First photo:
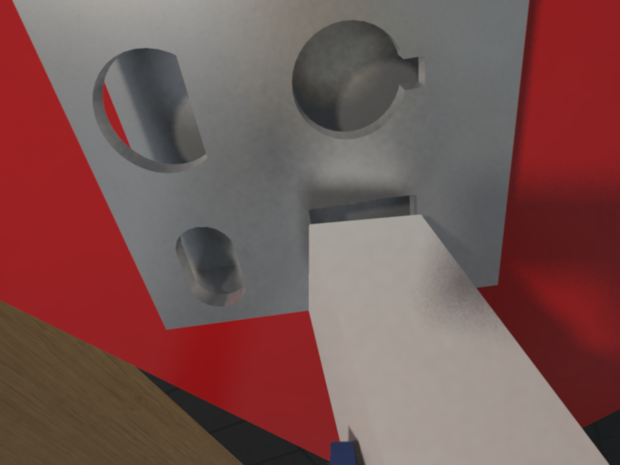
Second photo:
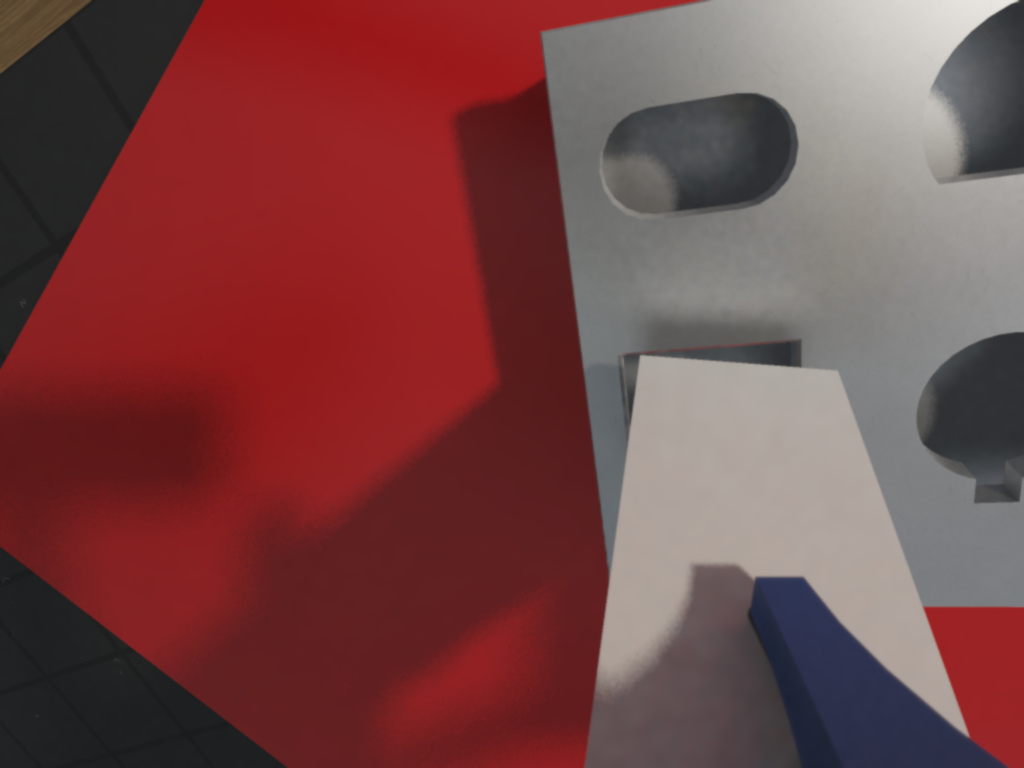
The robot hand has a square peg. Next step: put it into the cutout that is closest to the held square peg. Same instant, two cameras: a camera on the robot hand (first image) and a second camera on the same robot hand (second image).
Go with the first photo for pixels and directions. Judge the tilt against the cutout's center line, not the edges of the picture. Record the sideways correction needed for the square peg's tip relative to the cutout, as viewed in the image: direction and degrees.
Right, 7°

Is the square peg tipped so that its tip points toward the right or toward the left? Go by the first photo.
Its tip points toward the left.

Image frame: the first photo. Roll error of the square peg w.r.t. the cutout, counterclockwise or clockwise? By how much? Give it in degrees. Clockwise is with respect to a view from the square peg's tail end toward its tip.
Clockwise, 9 degrees

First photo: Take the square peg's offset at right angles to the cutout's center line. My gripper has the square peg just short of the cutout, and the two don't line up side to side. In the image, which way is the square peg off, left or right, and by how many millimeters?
Left, 3 mm

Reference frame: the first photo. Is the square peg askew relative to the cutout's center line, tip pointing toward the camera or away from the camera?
Toward

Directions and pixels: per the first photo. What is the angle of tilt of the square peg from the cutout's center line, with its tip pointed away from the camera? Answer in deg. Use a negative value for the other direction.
-4

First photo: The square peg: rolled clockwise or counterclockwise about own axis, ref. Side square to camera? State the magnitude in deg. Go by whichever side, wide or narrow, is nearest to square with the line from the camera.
Clockwise, 23 degrees

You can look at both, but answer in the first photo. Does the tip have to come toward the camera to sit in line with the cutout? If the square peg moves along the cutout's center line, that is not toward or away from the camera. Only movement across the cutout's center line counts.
No

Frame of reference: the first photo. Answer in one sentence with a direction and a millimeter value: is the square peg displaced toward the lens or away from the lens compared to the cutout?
It is displaced 2 mm toward the lens.
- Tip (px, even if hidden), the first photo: (360, 262)
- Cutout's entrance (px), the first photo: (365, 247)
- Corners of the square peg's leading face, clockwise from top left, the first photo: (312, 225), (415, 215), (401, 294), (311, 304)
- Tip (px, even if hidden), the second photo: (724, 436)
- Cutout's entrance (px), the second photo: (711, 426)
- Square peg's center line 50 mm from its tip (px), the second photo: (736, 617)
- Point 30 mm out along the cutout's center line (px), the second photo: (722, 493)
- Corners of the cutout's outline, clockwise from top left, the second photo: (620, 356), (797, 342), (798, 493), (635, 499)
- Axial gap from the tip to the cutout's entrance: 12 mm
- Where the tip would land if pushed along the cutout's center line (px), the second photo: (719, 413)
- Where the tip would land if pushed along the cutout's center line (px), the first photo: (356, 244)

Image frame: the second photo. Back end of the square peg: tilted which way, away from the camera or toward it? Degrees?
Away from the camera, 7°

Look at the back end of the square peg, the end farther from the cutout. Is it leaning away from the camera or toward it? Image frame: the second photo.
Away
